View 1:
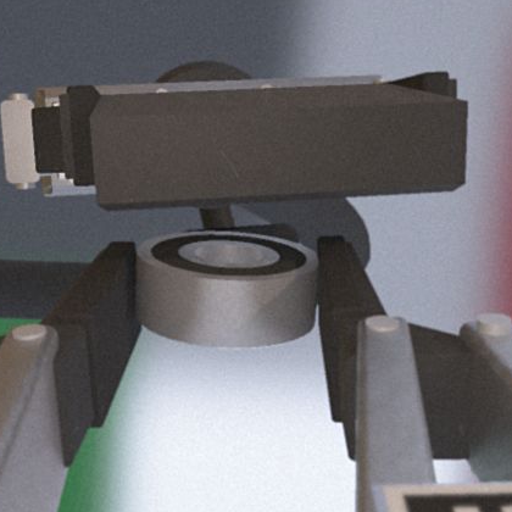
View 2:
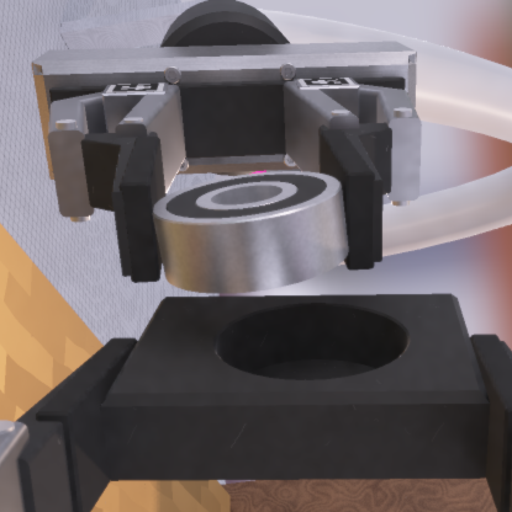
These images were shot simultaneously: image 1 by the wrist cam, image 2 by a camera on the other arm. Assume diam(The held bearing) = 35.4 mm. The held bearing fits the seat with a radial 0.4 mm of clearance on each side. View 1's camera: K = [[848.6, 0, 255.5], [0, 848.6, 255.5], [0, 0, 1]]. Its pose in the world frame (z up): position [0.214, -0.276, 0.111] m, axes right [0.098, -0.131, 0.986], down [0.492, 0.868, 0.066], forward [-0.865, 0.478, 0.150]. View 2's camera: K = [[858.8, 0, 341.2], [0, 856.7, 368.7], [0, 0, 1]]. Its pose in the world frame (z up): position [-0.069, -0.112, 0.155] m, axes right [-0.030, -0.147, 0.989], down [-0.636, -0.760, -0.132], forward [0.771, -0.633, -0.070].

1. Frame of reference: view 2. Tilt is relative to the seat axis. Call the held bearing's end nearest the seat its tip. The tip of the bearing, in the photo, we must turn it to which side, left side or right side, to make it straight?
left
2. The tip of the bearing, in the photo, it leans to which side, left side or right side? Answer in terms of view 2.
right
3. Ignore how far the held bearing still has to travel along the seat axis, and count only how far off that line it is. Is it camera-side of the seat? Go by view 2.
No.
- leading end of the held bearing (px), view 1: (229, 253)
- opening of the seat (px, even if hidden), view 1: (274, 178)
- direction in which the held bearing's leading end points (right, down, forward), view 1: [0.06, -0.96, -0.26]
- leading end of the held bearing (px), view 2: (257, 259)
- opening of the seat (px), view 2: (311, 337)
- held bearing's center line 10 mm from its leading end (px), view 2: (248, 209)
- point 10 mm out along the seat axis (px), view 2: (310, 287)
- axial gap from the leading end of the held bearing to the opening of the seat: 12.6 mm
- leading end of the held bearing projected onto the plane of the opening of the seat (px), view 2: (260, 320)
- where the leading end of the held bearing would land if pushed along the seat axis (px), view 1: (226, 188)
